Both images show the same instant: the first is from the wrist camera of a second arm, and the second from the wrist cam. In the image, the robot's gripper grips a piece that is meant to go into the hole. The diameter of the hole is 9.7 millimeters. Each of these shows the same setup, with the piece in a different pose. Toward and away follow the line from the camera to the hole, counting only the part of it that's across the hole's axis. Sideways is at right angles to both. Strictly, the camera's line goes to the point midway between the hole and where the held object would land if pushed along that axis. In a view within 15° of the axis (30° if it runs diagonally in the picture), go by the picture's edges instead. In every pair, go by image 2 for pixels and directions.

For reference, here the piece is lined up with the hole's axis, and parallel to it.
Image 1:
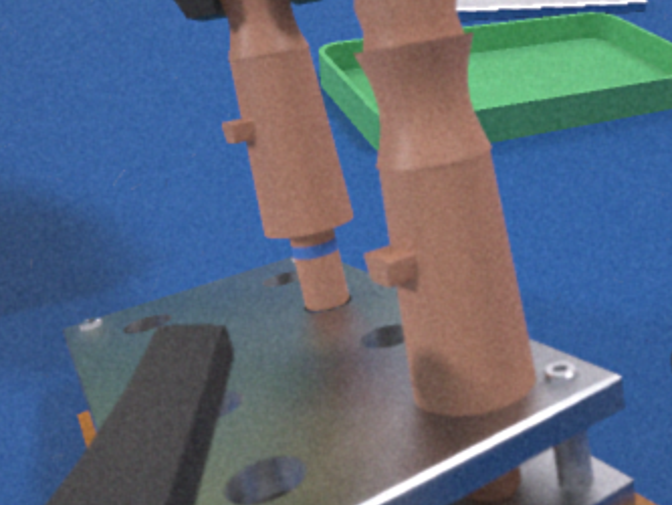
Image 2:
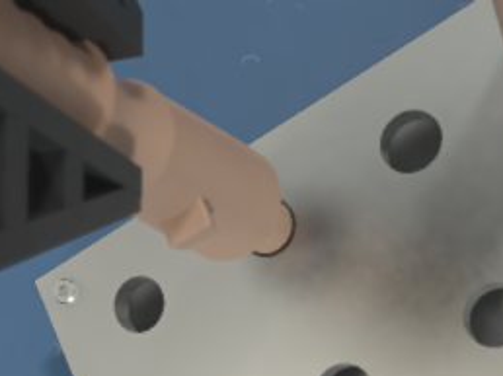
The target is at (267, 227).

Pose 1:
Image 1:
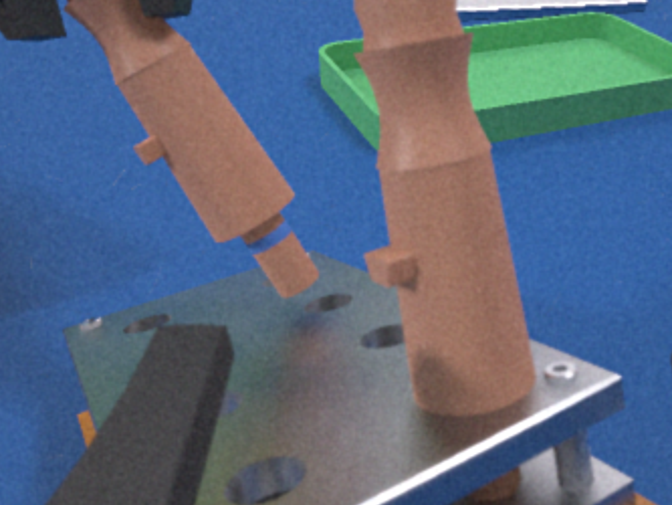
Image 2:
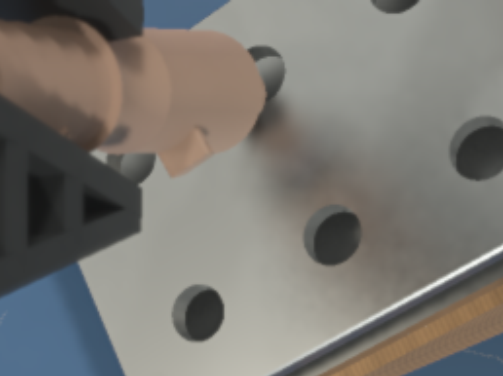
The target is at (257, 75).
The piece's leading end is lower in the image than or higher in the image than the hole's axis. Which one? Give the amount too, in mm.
4.5 mm lower
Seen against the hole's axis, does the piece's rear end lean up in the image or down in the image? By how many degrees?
18 deg down
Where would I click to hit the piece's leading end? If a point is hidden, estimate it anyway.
(240, 94)
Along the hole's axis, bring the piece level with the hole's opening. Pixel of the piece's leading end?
(251, 103)

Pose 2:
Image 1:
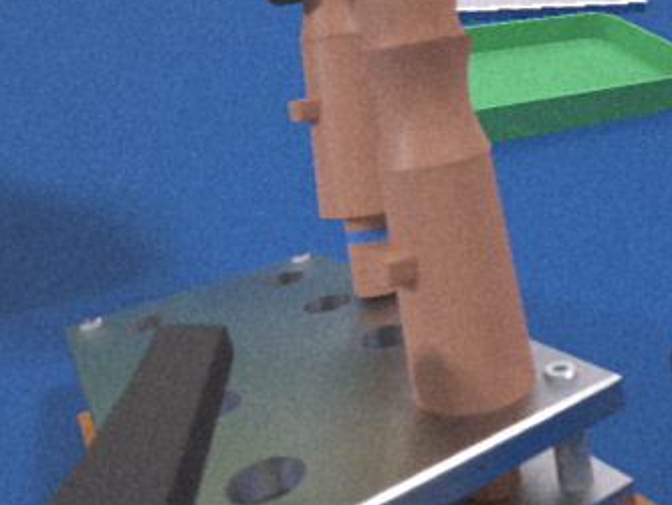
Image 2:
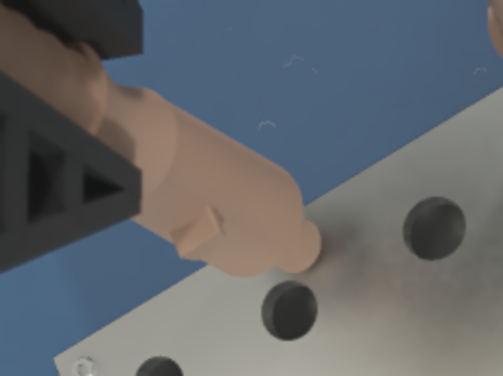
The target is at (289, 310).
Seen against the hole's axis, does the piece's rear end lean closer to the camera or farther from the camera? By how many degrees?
6 deg farther
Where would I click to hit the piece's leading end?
(297, 246)
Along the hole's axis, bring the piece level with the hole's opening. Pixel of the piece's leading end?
(299, 247)
